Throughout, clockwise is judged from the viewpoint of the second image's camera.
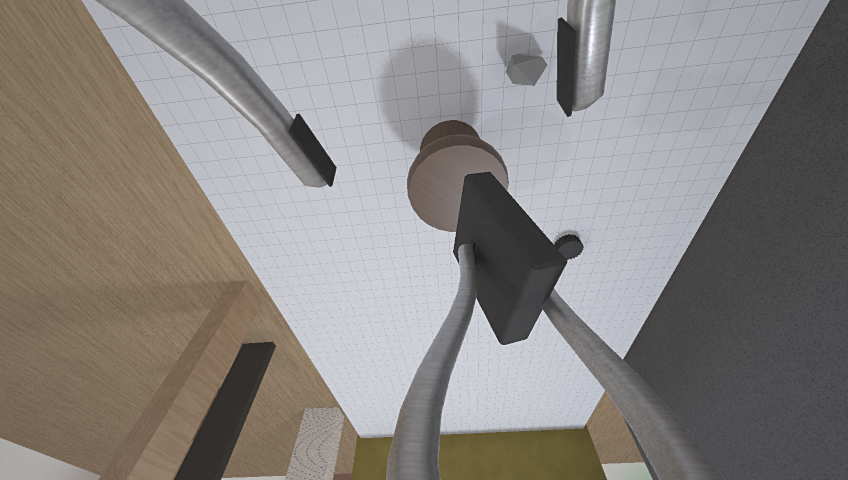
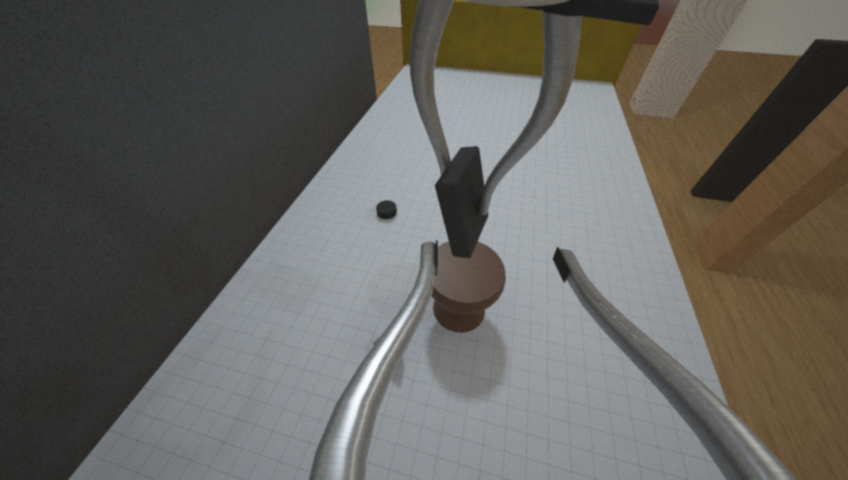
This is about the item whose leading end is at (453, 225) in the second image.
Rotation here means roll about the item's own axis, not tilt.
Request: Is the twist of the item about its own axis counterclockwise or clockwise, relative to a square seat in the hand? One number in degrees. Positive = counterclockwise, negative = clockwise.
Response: 19
